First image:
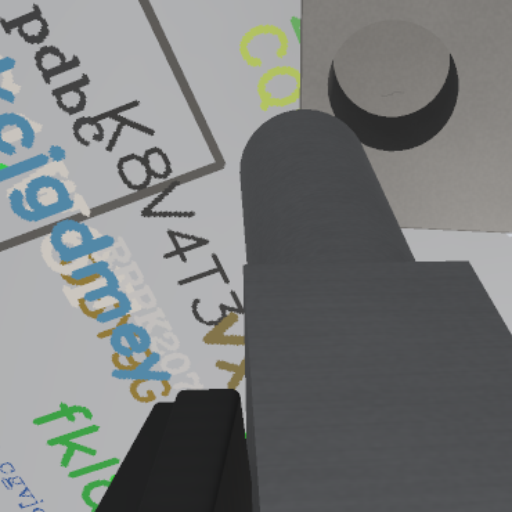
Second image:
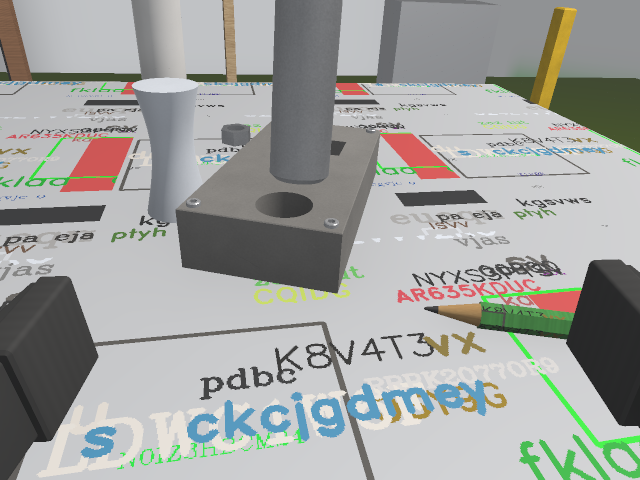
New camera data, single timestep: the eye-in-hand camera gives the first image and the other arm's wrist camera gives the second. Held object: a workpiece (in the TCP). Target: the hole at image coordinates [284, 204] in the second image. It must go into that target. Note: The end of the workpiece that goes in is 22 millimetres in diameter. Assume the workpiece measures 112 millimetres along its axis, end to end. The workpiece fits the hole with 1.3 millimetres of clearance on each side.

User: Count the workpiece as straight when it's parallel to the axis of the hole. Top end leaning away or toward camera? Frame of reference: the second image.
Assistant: away
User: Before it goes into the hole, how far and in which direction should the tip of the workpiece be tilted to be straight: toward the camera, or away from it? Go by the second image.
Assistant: 9° away from the camera
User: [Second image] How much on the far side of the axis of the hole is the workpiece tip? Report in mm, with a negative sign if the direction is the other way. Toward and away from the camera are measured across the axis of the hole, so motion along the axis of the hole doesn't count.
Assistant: -17.4
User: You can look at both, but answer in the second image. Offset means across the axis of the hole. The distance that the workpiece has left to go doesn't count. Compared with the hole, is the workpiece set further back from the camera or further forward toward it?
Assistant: Further forward
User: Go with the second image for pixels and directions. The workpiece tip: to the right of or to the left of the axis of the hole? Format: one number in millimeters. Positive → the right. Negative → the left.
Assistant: 5.7
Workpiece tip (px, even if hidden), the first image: (303, 168)
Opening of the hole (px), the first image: (393, 87)
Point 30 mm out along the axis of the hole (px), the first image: (395, 134)
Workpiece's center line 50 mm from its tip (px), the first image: (336, 293)
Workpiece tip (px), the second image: (298, 178)
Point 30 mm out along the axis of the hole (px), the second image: (284, 135)
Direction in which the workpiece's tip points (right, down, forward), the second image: [-0.07, 0.92, 0.37]
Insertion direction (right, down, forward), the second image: [-0.05, 0.86, 0.51]
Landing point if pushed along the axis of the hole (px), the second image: (297, 224)
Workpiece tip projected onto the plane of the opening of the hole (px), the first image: (310, 135)
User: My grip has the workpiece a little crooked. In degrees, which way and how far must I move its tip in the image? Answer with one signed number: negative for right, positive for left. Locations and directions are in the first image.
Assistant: -9°
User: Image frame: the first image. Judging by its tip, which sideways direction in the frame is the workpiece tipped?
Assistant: Left
